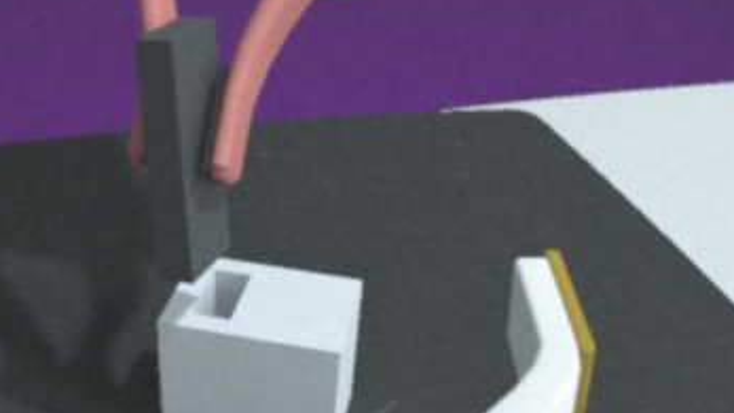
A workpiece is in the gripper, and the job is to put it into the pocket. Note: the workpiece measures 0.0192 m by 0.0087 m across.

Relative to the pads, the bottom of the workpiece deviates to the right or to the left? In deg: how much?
right, 6°
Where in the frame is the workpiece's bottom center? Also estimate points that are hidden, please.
(195, 263)
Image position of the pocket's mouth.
(222, 293)
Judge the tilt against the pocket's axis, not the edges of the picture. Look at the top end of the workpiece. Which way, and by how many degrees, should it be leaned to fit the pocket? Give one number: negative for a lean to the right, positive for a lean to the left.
-4°
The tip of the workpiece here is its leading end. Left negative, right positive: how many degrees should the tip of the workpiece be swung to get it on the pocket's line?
-4°
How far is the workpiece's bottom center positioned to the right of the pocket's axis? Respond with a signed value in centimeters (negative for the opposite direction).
-0.6
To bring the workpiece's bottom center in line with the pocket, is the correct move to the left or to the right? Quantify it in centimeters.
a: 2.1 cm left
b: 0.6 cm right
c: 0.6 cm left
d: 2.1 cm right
b
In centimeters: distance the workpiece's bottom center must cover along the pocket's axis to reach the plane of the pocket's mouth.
1.6 cm
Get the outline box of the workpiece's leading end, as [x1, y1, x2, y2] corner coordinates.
[158, 242, 230, 285]
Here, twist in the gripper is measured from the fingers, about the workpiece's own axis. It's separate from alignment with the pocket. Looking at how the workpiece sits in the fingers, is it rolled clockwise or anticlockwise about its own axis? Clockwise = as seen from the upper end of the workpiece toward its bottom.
clockwise
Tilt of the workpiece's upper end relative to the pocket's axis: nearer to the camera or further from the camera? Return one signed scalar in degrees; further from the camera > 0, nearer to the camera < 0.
5
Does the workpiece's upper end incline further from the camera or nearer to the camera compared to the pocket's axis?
further
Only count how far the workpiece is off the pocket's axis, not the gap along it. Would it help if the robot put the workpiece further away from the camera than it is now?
Yes
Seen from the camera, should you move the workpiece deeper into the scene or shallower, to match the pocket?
Deeper
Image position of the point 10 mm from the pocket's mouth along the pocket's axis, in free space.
(222, 259)
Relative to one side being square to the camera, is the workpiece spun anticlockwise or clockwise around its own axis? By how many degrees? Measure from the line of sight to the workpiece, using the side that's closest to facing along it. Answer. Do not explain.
clockwise, 29°
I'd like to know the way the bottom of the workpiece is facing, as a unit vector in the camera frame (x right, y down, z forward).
[0.01, 0.87, 0.50]
